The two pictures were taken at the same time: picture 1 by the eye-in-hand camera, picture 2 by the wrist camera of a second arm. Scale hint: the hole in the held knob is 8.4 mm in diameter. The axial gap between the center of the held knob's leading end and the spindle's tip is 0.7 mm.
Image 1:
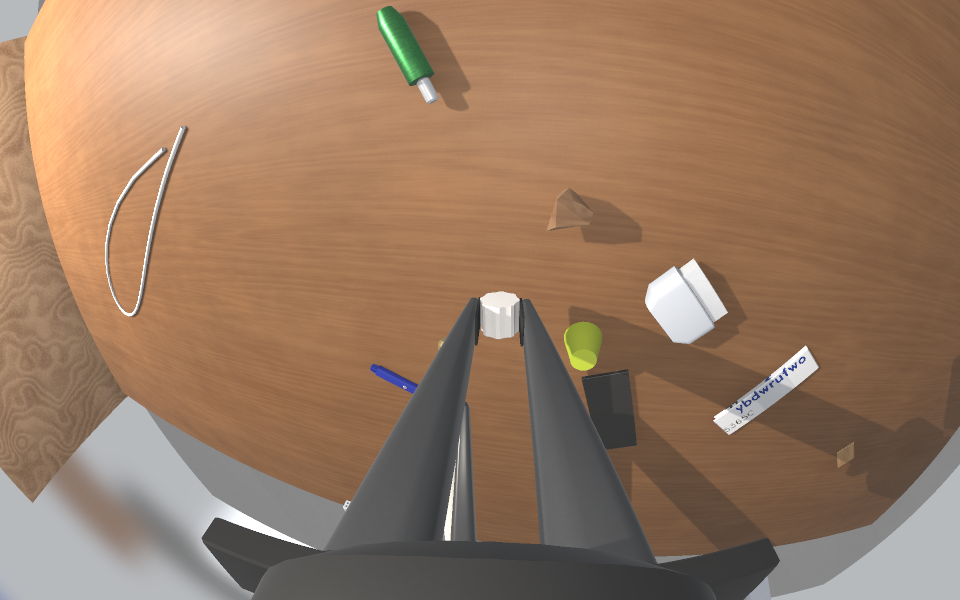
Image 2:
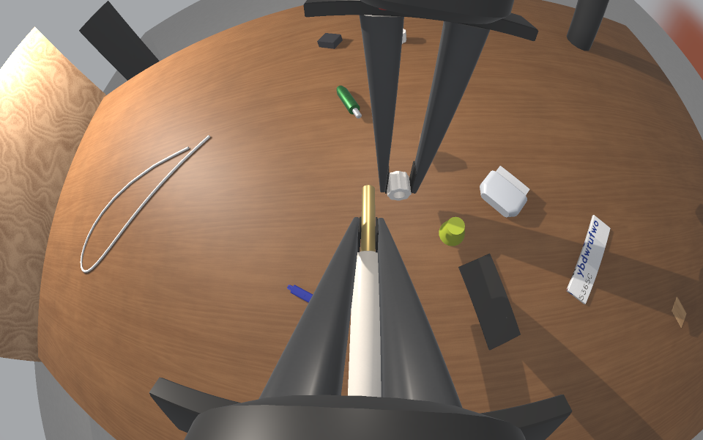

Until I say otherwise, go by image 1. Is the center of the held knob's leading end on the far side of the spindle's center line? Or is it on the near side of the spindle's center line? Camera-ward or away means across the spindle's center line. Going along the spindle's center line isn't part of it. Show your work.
Image 1: leading end at (500, 329), spindle at (447, 339)
Image 2: leading end at (399, 195), spindle at (368, 187)
Let g be the gap along the axis, d the offset away from image 1's camera, and s the offset to the right in image 1
s ≈ 21.4 mm
In image 1 it looks 3.3 mm out along the axis: 0.9 g + 0.44 d - 0.04 s = 3.3
In image 2 it looks -5.1 mm out along the axis: 0.81 g - 0.59 d - 0.06 s = -5.1
Solving: g = 0.9 mm, d = 7.7 mm
=> far side

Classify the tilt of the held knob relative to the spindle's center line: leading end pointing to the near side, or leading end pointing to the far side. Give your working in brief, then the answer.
If it were straight, the held knob would be seen about 65° from end-on
It's seen about 61° from end-on
Its tail end leans 65 - 61 = 4° to the near side, so its leading end points to the far side
=> far side

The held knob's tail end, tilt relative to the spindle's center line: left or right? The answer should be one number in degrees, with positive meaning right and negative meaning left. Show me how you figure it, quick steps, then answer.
Leading end at (500, 329)
10 mm back along its center line: (499, 308)
If it were straight, that would be at (500, 307)
The difference has a component of 1.0 px left
At about 2.44 px/mm, that's 1.0 / 2.44 = 0.4 mm
Its tail end leans asin(0.4 / 10) = 2° that way, so its leading end points right
=> -2
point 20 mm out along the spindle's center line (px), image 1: (446, 292)
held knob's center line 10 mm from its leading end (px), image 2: (397, 182)
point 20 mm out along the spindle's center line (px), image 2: (368, 163)
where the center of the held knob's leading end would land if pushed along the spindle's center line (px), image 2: (399, 195)
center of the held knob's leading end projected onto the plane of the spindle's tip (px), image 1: (500, 331)

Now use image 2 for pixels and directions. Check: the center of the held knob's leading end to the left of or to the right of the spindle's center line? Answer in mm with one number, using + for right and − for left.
19.8

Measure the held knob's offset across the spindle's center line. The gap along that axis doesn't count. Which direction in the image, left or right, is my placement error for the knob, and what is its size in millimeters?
Right, 19.8 mm
